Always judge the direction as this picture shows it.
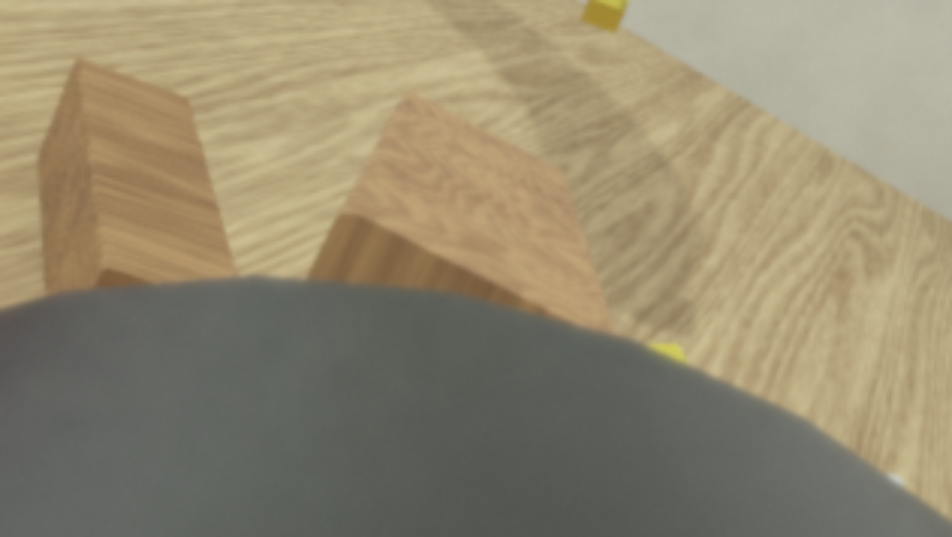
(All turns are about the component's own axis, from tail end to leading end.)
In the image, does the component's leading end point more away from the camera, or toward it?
Away
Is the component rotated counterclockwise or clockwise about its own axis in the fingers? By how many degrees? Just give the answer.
27 deg clockwise
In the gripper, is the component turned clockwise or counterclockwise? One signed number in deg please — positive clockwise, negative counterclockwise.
27
